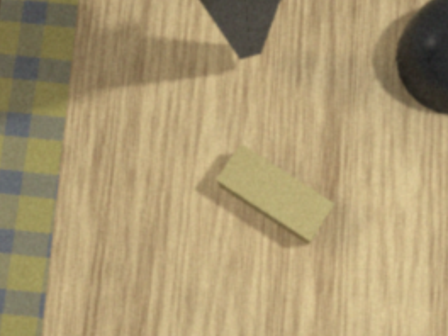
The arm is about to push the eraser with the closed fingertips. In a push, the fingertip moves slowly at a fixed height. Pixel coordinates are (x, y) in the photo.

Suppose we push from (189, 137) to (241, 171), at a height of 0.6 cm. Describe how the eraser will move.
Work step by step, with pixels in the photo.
In the photo, it goes mostly right.
The center of mass is at (275, 195).
The push's line passes through the center of mass.
Pushing right, through the center of mass, slides it with almost no turn.
Answer: It slides along with almost no turn.
